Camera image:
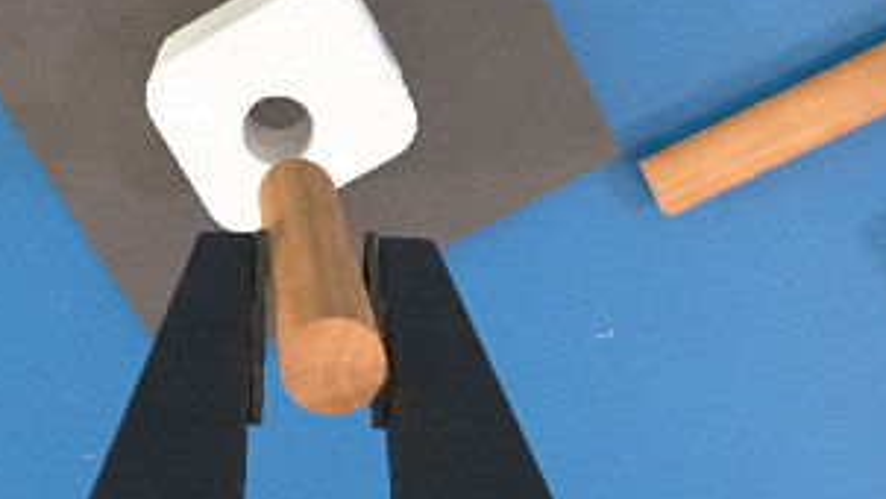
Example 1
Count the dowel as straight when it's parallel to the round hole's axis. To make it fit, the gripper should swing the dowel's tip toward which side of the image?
Right
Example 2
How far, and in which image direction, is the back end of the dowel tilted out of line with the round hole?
3° to the right
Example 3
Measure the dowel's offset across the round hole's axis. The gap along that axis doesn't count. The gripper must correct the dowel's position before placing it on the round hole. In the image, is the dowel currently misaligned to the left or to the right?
To the right
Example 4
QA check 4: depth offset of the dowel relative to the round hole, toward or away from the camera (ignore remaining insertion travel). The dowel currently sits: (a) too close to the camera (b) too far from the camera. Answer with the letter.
b
